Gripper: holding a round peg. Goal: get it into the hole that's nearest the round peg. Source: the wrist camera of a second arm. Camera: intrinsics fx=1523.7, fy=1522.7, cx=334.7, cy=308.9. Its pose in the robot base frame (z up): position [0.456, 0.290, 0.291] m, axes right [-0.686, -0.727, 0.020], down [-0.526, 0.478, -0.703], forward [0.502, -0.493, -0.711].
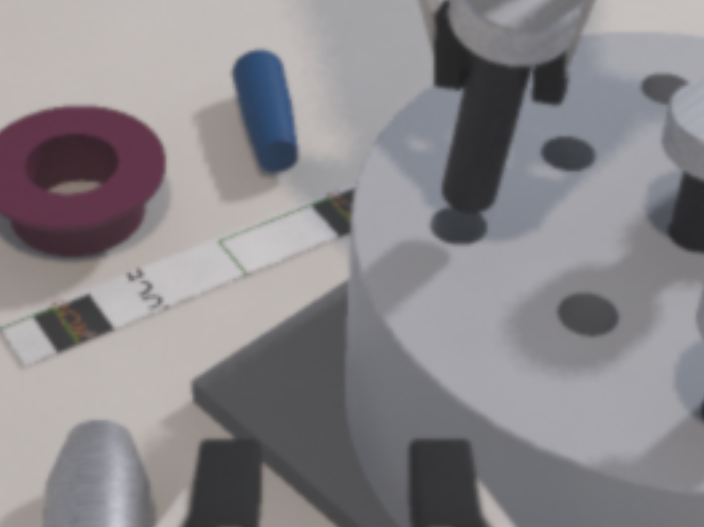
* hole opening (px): (458, 225)
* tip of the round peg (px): (469, 191)
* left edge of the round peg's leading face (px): (441, 187)
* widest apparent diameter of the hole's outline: 58 px
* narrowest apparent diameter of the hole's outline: 39 px
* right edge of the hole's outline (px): (487, 228)
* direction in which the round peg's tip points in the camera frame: [-0.08, 0.55, 0.83]
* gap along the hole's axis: 10.4 mm
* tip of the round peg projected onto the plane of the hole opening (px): (465, 227)
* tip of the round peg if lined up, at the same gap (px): (462, 189)
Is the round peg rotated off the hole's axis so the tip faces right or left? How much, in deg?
5° left
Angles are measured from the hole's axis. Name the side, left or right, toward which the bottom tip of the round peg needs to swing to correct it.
right
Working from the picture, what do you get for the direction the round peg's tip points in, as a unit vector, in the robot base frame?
[0.18, -0.09, -0.98]
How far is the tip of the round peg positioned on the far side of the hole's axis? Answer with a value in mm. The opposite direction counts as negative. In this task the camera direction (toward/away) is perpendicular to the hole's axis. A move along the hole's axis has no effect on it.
-0.3
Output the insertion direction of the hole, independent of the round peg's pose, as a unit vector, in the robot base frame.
[0.00, 0.00, -1.00]
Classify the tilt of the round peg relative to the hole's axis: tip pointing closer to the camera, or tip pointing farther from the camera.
farther
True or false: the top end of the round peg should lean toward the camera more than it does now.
False
